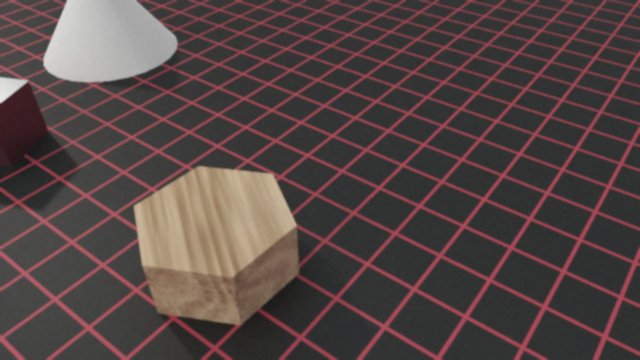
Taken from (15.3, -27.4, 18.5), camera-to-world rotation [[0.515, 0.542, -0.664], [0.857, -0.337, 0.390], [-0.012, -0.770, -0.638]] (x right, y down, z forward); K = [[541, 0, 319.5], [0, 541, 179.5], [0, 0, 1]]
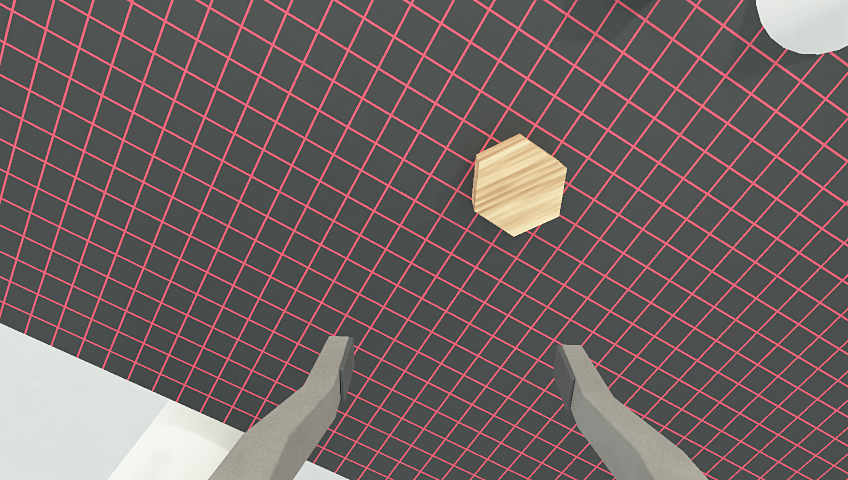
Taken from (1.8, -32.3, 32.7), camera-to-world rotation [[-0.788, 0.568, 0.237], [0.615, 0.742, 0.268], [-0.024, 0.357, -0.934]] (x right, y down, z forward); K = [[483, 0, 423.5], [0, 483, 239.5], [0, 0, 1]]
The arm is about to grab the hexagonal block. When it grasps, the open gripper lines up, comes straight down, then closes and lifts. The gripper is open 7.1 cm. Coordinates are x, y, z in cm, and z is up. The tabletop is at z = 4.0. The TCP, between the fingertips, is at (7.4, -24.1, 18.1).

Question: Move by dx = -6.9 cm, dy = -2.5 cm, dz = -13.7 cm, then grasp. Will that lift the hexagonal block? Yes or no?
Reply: No

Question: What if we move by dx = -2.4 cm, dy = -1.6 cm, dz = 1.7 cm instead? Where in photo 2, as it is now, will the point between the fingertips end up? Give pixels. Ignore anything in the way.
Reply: (489, 311)

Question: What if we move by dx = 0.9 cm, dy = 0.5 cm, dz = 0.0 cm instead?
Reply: (443, 376)

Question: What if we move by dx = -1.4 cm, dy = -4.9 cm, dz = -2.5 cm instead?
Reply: (403, 206)

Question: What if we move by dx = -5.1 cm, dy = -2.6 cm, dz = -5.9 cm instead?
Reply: (508, 173)

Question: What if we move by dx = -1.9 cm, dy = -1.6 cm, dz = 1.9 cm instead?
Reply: (474, 323)

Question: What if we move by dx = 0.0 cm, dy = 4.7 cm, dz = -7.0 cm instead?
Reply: (504, 339)

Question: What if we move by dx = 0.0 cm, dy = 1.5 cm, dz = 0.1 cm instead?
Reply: (479, 385)
